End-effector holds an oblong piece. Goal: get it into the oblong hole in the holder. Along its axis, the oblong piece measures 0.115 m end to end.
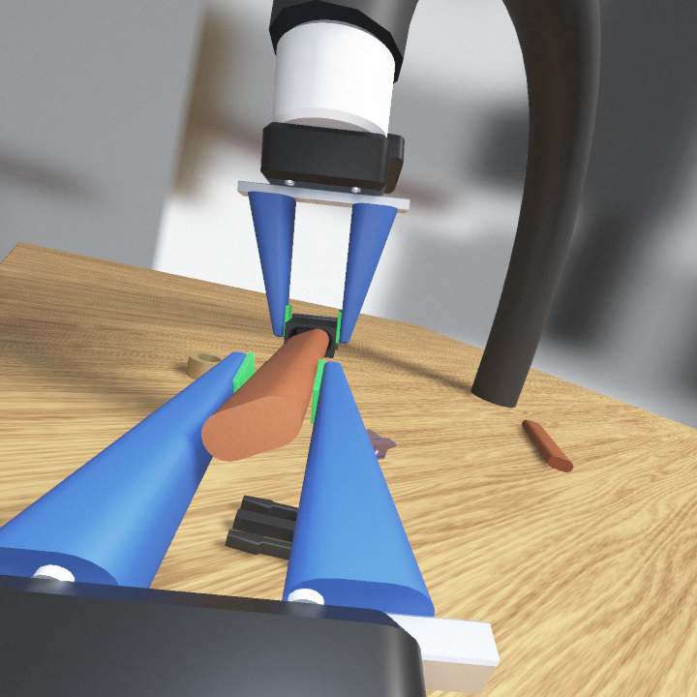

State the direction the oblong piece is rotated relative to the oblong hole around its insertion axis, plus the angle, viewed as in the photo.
counterclockwise, 25°

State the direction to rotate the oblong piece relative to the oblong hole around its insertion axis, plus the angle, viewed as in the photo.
clockwise, 25°

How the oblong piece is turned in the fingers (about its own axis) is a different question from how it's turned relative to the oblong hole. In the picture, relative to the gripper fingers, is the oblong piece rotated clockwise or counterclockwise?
It's rotated counterclockwise.

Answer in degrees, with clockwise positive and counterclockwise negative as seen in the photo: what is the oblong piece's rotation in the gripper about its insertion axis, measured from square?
-25°
